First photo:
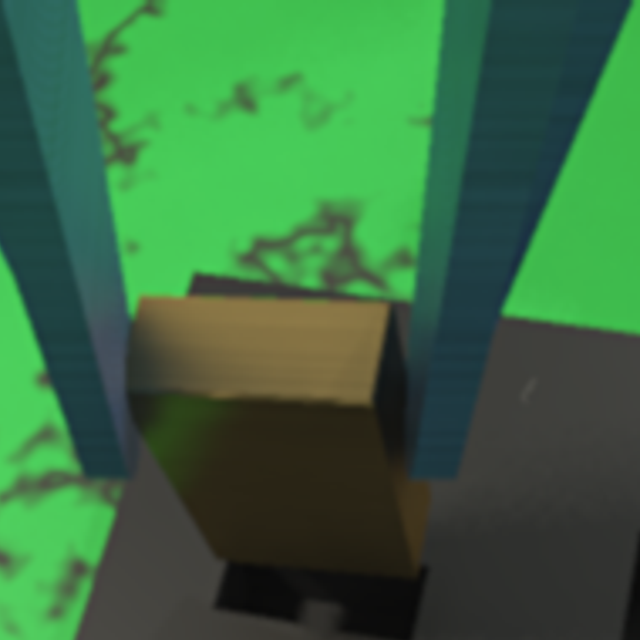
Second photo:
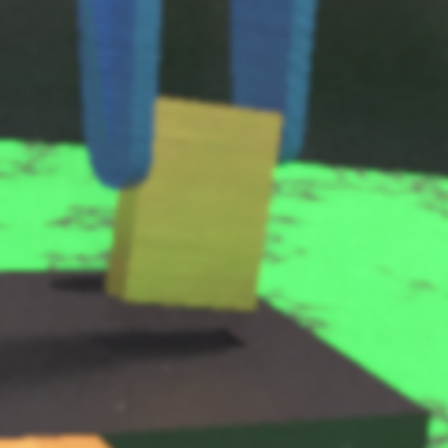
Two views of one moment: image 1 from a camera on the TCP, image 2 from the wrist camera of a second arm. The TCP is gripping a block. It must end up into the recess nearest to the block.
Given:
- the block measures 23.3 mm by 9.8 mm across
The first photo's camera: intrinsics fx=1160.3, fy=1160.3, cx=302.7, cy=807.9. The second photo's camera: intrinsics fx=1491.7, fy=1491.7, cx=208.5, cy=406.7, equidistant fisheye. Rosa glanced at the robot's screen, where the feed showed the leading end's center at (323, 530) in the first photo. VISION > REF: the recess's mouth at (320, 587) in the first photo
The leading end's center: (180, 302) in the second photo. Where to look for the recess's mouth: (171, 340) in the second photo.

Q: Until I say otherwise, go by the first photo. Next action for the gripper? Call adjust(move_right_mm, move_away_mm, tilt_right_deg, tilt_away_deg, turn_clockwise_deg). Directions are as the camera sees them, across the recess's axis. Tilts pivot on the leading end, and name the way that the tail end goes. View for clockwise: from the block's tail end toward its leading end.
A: adjust(-1.0, -3.0, 8, 3, 2)
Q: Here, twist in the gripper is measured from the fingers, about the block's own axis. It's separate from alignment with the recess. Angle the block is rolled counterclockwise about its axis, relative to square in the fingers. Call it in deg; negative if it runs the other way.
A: -11
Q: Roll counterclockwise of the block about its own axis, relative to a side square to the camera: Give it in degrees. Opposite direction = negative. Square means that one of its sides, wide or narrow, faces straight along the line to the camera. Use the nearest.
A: -30
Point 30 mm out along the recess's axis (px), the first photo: (301, 431)
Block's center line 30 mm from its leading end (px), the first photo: (260, 369)
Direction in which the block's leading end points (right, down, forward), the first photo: [0.20, 0.25, 0.95]
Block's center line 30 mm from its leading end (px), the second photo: (203, 123)
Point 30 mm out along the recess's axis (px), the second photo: (181, 166)
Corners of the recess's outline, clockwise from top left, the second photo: (94, 334), (226, 328), (248, 346), (112, 352)
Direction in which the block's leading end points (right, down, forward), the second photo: [-0.13, 0.97, 0.20]
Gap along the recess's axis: 8 mm
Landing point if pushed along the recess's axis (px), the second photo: (177, 345)
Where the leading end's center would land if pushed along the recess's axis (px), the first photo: (326, 564)
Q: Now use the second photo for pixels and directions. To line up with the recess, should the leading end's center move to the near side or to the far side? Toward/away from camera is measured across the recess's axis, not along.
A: Far side
